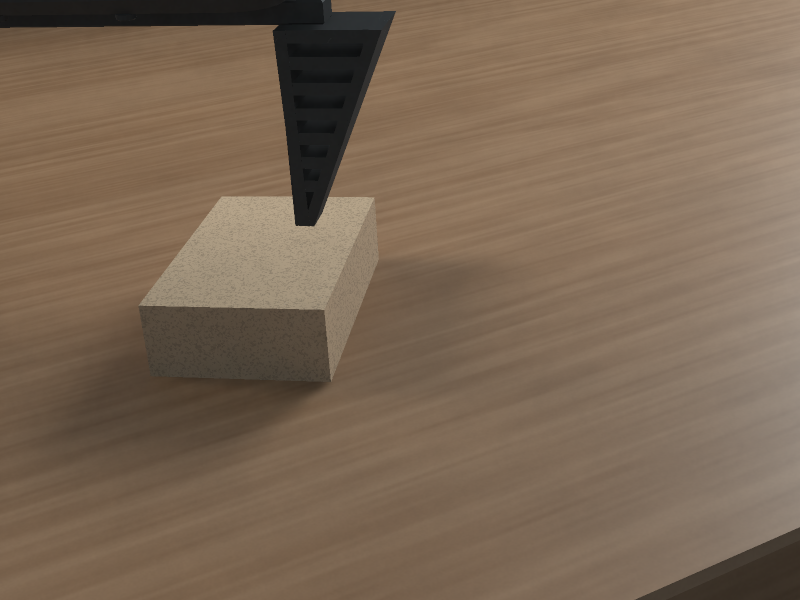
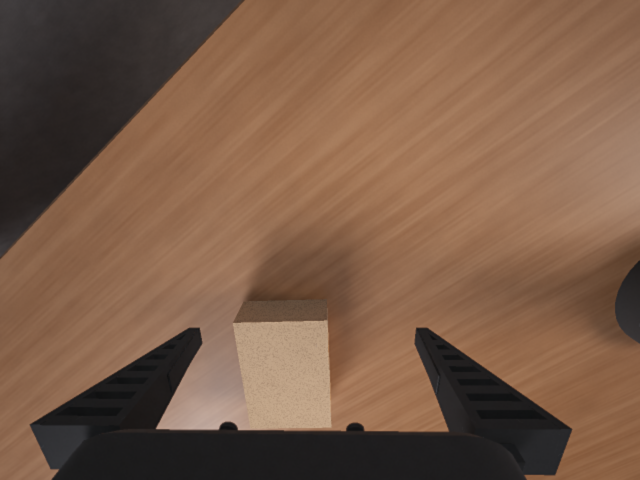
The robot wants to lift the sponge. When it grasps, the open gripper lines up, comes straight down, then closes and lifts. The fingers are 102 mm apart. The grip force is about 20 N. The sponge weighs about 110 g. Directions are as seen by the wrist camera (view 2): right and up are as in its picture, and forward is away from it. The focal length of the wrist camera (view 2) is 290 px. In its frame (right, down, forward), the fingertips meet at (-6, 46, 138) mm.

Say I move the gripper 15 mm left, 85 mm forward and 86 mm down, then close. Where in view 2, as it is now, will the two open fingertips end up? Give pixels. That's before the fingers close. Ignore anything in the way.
(227, 410) and (359, 411)

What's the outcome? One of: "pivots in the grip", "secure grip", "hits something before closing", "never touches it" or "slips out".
secure grip

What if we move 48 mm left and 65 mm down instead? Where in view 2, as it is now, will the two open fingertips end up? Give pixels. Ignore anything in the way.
(101, 469) and (313, 472)

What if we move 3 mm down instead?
(201, 342) and (414, 342)
